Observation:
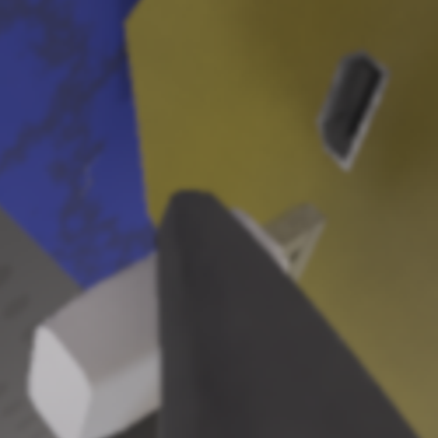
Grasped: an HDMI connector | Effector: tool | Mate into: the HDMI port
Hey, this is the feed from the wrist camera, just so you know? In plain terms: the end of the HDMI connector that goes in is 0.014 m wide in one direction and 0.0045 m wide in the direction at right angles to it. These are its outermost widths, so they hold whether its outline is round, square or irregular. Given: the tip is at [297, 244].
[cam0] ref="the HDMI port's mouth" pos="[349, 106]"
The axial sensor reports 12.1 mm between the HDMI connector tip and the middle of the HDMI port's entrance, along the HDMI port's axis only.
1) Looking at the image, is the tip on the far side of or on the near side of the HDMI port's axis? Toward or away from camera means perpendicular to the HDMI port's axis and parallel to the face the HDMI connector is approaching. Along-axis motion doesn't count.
far side
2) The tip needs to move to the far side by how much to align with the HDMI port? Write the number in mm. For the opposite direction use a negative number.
-7.3
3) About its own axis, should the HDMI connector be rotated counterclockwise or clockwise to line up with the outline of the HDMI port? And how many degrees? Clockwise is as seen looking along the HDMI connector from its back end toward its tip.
clockwise, 1°
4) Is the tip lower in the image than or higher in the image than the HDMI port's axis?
lower
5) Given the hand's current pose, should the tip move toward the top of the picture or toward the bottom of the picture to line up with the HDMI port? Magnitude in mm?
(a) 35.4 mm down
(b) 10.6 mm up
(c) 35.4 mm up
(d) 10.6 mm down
b
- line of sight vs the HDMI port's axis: 44°
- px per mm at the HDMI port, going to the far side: 5.9
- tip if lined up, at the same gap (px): [285, 142]
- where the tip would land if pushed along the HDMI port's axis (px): [358, 204]
